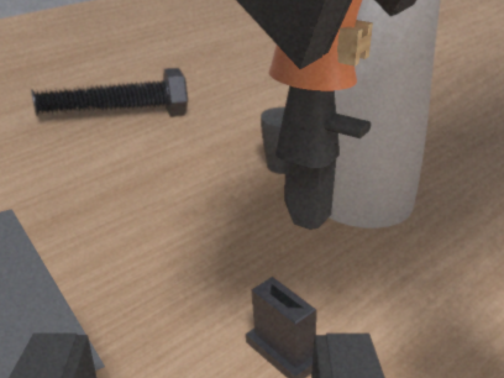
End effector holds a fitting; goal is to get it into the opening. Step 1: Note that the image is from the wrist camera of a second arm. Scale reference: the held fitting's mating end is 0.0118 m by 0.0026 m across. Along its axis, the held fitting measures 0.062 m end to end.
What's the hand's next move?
Tilt the fitting's back end 3° left and 6° towards the camera, pivoting on its tip. Twist it 17° clockwise, as seen from its back end. Shift the fitting 5 mm left and 5 mm away from the camera. Then push it straight in.
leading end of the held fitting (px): [303, 225]
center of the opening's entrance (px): [283, 298]
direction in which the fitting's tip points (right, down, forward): [0.00, 0.76, 0.66]
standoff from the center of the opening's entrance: 28 mm
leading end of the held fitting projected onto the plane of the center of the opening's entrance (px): [303, 312]
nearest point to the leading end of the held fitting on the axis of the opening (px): [280, 211]
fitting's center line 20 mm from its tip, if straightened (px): [303, 145]
